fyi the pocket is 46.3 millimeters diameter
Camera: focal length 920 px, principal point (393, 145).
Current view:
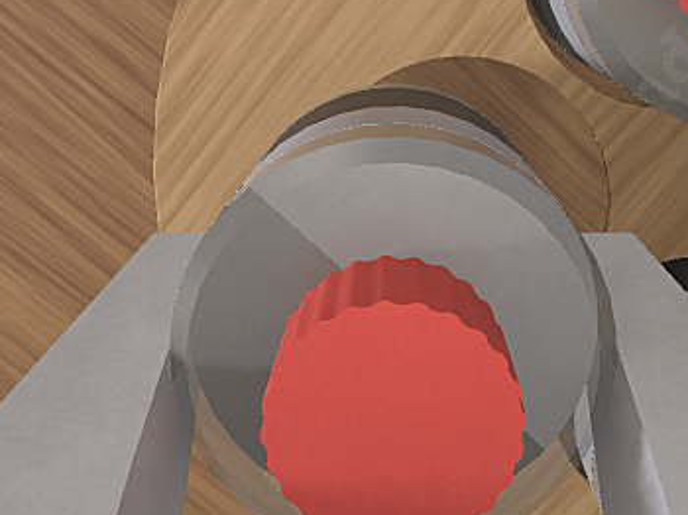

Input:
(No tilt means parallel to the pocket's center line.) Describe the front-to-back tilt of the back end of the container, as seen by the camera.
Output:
Leaning toward the camera
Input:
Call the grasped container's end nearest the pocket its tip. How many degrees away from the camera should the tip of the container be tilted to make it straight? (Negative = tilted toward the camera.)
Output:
-2°
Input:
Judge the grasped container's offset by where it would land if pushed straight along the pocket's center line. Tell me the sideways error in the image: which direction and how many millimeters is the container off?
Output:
Left, 10.1 mm
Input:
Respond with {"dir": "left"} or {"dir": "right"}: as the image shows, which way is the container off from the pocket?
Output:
{"dir": "left"}
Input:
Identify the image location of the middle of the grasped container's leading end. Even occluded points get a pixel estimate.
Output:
(393, 225)
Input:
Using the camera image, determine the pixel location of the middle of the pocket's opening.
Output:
(459, 206)
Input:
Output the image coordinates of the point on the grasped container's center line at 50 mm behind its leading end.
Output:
(393, 365)
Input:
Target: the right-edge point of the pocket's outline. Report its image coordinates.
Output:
(609, 188)
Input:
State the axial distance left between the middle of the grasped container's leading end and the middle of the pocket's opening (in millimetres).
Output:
8.6 mm
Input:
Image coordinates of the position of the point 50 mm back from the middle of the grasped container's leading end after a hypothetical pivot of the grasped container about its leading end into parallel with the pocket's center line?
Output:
(392, 387)
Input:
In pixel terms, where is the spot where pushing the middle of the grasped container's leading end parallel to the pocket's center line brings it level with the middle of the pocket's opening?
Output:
(393, 208)
